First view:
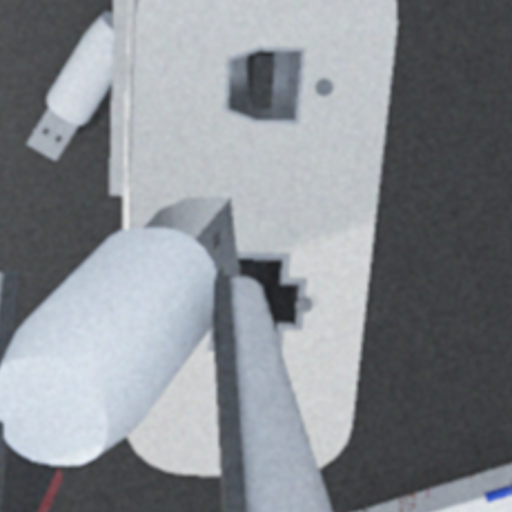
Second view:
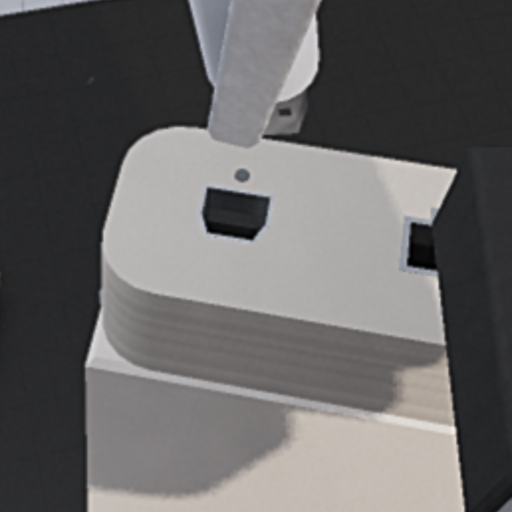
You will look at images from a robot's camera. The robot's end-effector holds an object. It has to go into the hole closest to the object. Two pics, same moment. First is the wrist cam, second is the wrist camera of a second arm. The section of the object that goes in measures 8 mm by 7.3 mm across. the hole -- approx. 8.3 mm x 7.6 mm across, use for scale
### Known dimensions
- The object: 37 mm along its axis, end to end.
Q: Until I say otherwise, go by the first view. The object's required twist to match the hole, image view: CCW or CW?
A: CW
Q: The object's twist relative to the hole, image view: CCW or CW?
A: CCW
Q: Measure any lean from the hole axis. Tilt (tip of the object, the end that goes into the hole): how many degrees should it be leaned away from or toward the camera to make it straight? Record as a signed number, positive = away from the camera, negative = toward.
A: -10°
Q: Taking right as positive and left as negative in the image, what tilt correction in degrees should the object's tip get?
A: -19°
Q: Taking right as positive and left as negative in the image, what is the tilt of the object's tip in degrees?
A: 19°
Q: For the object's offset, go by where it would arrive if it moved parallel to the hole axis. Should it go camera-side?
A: Yes.
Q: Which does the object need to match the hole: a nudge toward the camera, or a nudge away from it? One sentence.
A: It needs a nudge toward the camera.
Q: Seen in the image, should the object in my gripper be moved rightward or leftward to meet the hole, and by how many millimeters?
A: Rightward, 8 mm
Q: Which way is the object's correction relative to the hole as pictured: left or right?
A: Right
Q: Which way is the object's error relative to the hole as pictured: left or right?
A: Left
